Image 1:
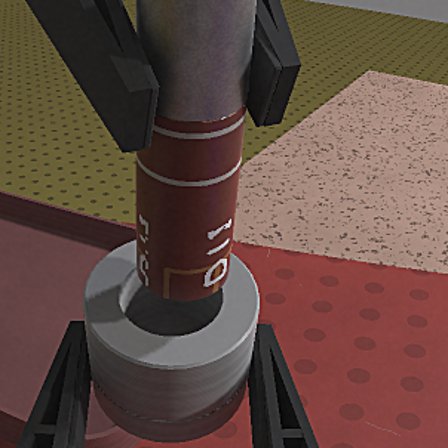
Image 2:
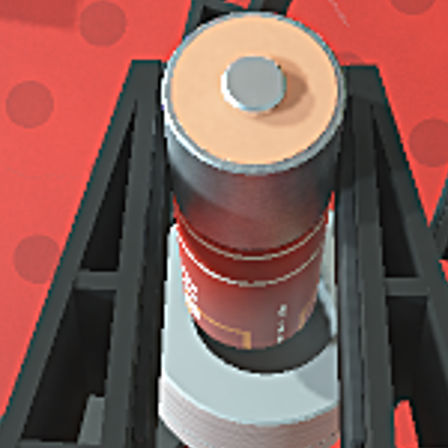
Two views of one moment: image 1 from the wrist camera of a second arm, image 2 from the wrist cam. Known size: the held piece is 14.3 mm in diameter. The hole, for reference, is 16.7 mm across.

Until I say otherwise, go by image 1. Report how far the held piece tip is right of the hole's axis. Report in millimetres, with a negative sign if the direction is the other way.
+1.7

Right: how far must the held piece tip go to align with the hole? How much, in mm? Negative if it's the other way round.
-1.7

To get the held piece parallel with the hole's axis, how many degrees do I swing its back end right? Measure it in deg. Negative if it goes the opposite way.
-0.8

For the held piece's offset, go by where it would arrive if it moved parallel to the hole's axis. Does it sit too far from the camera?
Yes.

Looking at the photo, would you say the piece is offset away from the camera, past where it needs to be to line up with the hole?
Yes

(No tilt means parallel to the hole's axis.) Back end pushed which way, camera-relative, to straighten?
Toward the camera.

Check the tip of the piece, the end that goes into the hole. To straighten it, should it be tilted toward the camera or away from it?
Away from it
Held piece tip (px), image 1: x=182, y=268
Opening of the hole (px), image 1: x=171, y=295
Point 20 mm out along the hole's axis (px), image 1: x=172, y=203
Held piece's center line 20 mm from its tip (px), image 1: x=187, y=166
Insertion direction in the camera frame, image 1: [-0.01, 0.80, 0.60]
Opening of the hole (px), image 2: x=265, y=304
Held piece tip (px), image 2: x=250, y=287
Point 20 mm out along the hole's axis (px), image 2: x=273, y=240
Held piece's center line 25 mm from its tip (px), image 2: x=252, y=204
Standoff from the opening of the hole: 5.8 mm
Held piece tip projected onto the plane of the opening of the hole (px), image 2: x=249, y=304
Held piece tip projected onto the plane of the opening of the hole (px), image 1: x=181, y=292

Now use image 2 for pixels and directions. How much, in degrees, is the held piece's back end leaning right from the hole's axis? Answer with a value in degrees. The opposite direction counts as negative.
-1.3
